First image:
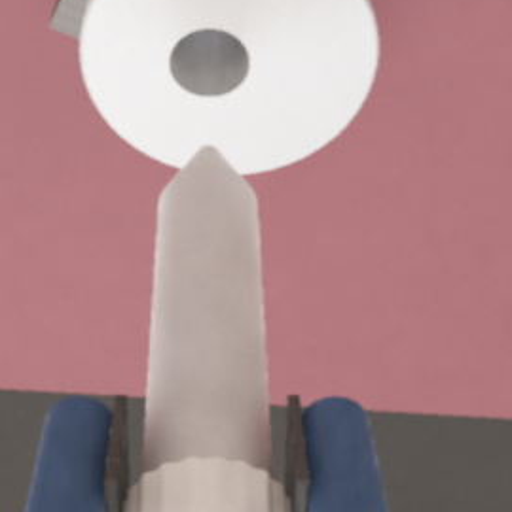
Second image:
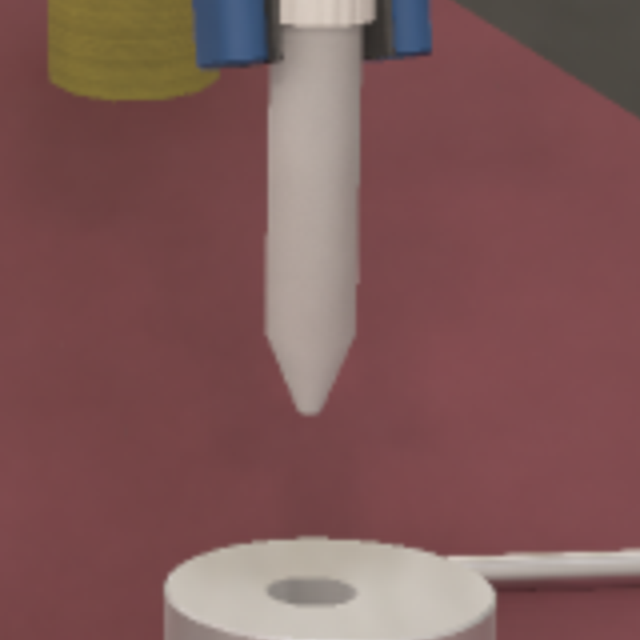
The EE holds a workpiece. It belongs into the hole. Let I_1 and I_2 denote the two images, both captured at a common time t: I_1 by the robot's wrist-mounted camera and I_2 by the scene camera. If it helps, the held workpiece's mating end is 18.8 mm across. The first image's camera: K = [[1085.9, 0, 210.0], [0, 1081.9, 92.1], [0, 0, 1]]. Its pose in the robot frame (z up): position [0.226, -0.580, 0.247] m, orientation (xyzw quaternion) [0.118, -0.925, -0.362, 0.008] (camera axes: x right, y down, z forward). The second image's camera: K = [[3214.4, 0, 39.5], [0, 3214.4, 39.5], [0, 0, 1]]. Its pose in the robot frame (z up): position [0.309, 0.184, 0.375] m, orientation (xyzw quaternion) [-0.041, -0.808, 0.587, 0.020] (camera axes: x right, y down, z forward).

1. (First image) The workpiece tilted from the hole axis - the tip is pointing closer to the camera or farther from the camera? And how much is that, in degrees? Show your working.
Tip at (208, 153)
50 mm back along its center line: (207, 335)
If it were straight, that would be at (207, 335)
The difference has a component of 0.0 px farther from the camera
At about 4.25 px/mm, that's 0.0 / 4.25 = 0.0 mm
Its rear end leans asin(0.0 / 50) = 0° that way
So: 0°
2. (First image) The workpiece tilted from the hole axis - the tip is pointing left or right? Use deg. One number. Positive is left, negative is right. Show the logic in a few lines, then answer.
Tip at (208, 153)
50 mm back along its center line: (207, 335)
If it were straight, that would be at (207, 335)
The difference has a component of 0.0 px left
At about 6.05 px/mm, that's 0.0 / 6.05 = 0.0 mm
Its rear end leans asin(0.0 / 50) = 0° that way
So: 0
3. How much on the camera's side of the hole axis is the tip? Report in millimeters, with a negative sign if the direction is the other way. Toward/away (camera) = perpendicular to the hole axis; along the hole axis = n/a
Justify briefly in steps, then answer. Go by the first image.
The first image: tip at (208, 153), hole at (209, 63)
The second image: tip at (309, 410), hole at (311, 591)
Let g be the gap along the axis, d the offset away from the first image's camera, and s the offset to the right in the first image
s ≈ -0.2 mm
In the first image it looks 18.4 mm out along the axis: 0.53 g + 0.85 d = 18.4
In the second image it looks 37.3 mm out along the axis: 0.95 g - 0.29 d + 0.12 s = 37.3
Solving: g = 38.6 mm, d = -2.4 mm
So: 2.4
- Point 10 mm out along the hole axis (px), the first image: (209, 87)
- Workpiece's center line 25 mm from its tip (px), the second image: (311, 293)
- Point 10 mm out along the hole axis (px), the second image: (312, 545)
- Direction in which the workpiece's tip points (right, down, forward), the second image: [0.00, 0.99, 0.15]
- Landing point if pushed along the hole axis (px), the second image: (306, 588)
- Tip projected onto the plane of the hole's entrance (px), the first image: (208, 54)
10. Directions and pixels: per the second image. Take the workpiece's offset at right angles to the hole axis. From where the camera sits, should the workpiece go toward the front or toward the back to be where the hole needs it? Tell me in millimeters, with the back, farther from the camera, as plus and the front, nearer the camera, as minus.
-2.3 mm
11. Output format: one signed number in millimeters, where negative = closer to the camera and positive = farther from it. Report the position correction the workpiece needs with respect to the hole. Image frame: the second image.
-2.3
